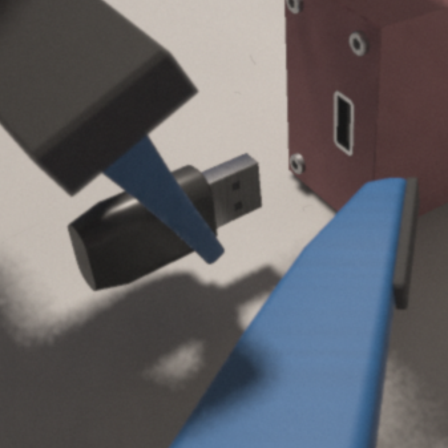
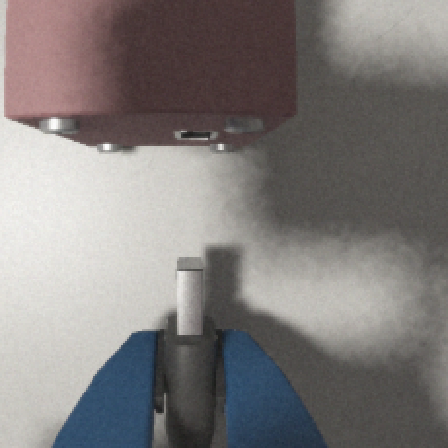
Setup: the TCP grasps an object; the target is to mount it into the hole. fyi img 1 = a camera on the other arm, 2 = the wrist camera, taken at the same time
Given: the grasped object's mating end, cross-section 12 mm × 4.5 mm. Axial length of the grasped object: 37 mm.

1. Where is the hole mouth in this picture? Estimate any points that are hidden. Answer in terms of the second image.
(196, 135)
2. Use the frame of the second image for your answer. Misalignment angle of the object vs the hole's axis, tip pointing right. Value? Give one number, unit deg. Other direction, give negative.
-1
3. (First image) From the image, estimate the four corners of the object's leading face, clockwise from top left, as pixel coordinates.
(246, 151), (259, 161), (263, 207), (251, 196)
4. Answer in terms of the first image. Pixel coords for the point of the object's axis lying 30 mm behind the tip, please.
(117, 242)
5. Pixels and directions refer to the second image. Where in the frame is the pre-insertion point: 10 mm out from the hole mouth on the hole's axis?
(195, 195)
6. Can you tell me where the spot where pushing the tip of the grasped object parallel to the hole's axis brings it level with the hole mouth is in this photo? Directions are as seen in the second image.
(191, 138)
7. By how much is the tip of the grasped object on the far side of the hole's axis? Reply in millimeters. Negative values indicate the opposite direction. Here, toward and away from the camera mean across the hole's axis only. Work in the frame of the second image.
6.3
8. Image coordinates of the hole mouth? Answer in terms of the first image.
(343, 123)
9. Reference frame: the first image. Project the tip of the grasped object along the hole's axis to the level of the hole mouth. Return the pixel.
(341, 145)
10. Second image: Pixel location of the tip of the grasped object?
(189, 262)
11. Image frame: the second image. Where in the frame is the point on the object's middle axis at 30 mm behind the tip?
(190, 414)
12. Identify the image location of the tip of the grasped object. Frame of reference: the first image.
(255, 179)
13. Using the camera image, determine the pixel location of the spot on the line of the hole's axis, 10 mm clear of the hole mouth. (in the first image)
(305, 138)
